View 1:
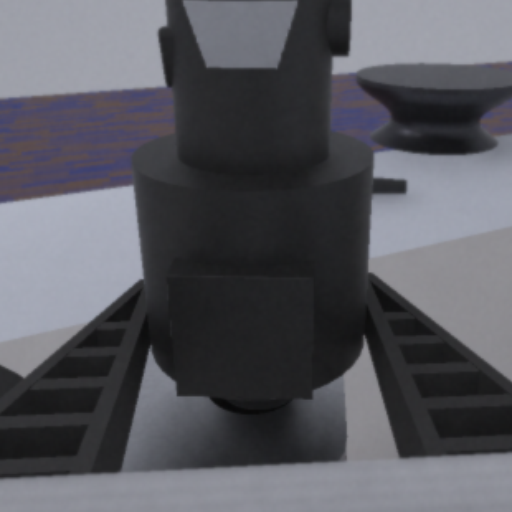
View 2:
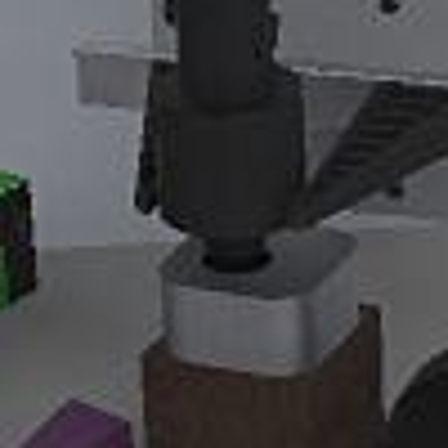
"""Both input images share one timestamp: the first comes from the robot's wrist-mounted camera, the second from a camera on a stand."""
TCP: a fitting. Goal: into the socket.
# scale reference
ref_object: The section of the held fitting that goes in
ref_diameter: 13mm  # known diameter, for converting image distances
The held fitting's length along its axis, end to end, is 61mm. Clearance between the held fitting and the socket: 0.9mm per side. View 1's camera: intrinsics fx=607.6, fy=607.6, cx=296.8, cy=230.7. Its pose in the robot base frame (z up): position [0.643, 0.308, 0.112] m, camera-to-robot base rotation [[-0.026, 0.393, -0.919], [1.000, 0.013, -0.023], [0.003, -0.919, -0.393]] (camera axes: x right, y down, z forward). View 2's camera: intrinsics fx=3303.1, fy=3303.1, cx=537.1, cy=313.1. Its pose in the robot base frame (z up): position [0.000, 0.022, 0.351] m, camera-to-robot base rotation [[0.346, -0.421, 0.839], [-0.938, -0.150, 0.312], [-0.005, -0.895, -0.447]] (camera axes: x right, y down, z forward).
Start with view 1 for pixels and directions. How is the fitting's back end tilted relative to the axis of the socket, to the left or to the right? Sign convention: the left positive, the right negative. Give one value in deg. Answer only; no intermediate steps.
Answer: 0.0
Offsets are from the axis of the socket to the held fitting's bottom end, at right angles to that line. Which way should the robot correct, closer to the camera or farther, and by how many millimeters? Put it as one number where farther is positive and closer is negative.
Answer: +2.2 mm
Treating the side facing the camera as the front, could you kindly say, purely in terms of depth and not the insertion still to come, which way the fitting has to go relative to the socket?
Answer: Toward the back
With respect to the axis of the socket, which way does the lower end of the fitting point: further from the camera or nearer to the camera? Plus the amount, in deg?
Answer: 0.0°
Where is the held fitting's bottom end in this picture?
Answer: [260, 383]
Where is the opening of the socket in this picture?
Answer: [253, 383]
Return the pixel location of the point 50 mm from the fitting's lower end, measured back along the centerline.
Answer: [251, 44]
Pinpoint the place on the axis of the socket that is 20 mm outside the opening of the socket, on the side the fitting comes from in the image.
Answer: [249, 269]
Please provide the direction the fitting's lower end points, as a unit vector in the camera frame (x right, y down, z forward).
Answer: [0.00, 0.92, 0.39]
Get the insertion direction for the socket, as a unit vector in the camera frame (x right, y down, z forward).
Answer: [0.00, 0.92, 0.39]
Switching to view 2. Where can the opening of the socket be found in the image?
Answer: [237, 258]
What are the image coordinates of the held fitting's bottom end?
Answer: [235, 247]
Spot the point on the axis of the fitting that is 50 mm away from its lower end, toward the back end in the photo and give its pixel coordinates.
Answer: [224, 25]
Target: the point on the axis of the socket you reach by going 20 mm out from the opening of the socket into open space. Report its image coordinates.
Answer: [232, 171]
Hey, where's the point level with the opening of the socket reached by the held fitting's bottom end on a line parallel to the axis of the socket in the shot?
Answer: [236, 254]
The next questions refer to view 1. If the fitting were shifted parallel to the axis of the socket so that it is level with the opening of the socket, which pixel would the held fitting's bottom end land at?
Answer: [260, 391]
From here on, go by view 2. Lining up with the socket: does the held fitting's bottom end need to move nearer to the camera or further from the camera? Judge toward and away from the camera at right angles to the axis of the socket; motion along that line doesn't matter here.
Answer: Nearer
